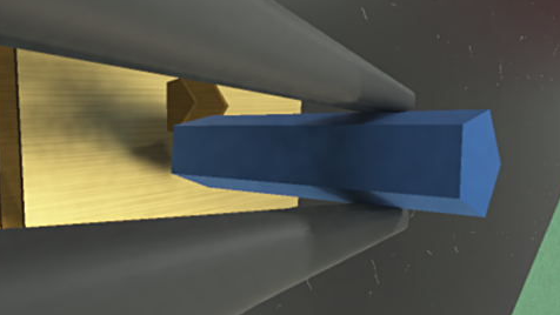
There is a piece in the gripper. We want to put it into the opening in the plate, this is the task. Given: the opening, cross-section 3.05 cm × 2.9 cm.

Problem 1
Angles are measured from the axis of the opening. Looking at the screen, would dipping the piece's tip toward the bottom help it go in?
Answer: No

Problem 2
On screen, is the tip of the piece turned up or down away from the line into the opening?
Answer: down

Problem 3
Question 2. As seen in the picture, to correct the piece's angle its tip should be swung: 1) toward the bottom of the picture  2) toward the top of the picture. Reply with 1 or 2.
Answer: 2

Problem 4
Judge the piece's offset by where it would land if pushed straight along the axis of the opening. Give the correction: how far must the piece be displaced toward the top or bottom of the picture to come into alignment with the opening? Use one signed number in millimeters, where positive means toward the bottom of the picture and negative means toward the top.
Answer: -17 mm

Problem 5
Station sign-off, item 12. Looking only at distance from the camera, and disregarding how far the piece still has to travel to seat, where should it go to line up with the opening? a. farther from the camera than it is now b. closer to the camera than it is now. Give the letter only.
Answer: a

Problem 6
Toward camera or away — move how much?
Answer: 4 mm away from the camera.

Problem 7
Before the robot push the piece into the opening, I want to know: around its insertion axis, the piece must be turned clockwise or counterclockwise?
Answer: Counterclockwise

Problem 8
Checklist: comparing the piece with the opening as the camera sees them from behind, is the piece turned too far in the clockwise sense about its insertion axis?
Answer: Yes

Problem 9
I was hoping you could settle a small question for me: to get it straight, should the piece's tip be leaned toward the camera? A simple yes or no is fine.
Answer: No
